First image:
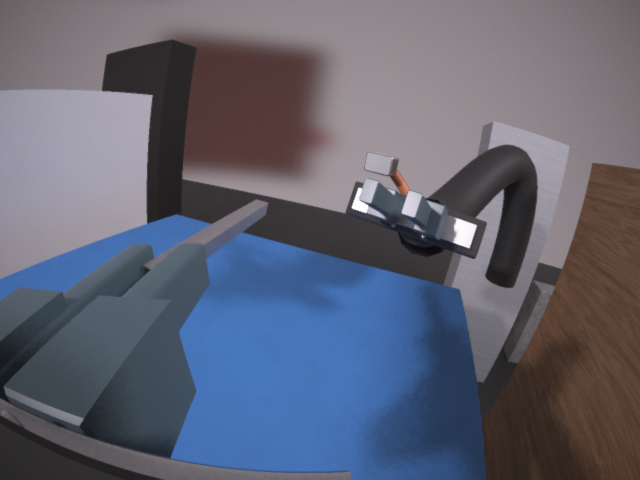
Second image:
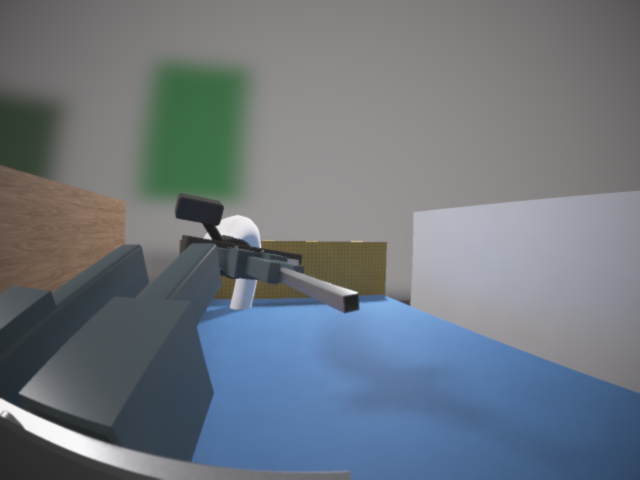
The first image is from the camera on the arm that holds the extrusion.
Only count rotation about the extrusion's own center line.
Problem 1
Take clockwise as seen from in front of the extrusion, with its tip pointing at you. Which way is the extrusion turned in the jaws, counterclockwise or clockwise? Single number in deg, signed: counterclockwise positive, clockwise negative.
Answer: 15
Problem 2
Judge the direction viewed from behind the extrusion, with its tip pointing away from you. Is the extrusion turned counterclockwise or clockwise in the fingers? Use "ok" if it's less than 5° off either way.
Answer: Clockwise
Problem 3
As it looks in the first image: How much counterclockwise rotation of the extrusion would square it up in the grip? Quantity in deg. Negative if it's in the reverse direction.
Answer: 15
